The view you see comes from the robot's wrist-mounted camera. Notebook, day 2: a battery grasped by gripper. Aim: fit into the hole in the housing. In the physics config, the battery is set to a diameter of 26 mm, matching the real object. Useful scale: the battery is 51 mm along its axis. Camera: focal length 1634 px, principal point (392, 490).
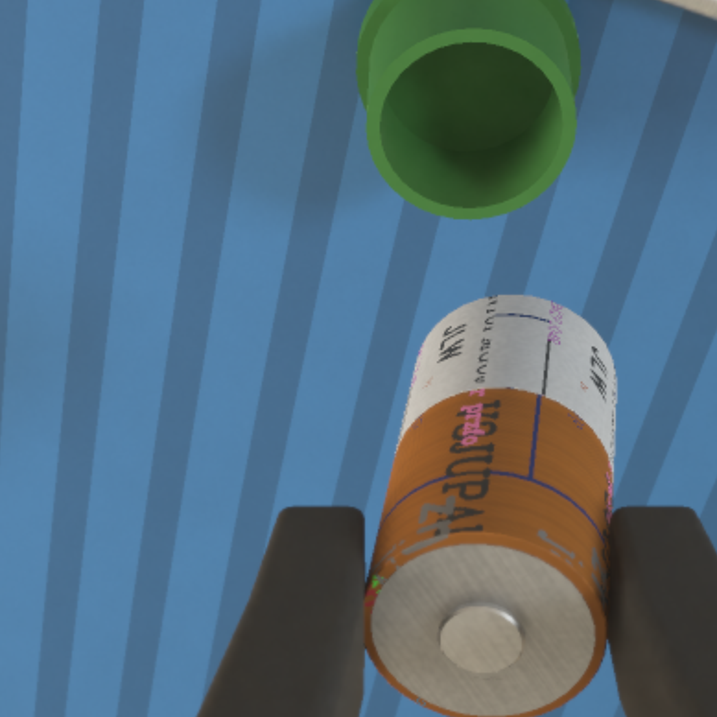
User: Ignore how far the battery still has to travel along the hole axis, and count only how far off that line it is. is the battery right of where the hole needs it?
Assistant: yes

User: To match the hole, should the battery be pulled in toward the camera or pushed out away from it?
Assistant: Pulled in

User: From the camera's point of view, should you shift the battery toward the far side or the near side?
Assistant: The near side

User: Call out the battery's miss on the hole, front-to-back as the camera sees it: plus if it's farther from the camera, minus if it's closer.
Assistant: +14 mm

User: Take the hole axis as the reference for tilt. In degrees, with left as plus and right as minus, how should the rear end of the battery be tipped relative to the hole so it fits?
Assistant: -6°

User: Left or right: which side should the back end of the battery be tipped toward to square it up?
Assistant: Right

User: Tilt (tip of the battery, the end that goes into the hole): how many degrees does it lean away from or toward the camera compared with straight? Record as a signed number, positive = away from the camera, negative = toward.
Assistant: 5°
